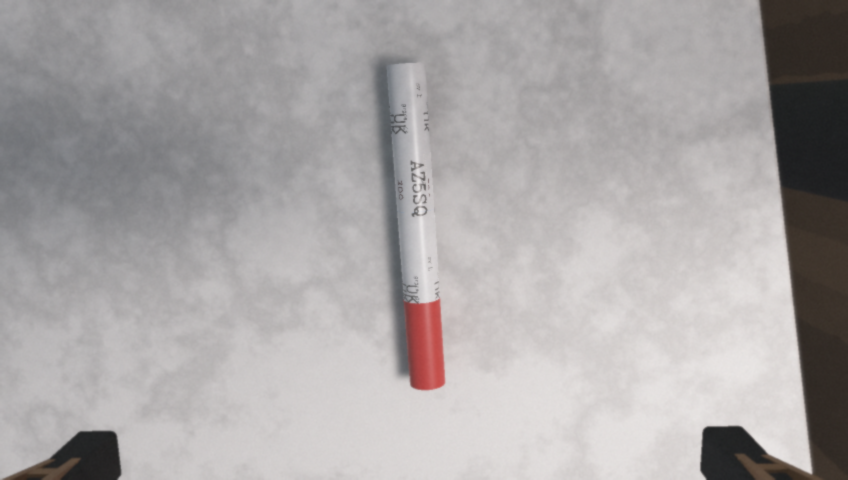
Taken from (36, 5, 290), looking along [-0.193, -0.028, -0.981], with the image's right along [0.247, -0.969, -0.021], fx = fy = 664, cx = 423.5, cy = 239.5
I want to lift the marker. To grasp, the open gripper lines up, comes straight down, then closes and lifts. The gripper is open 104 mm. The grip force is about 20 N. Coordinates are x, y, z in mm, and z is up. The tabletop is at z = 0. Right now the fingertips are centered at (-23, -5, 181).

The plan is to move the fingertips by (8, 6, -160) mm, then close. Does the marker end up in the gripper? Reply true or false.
false

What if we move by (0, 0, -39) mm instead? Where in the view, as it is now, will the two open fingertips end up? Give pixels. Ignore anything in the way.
(196, 371) and (636, 367)

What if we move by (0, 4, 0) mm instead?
(99, 448) and (679, 443)
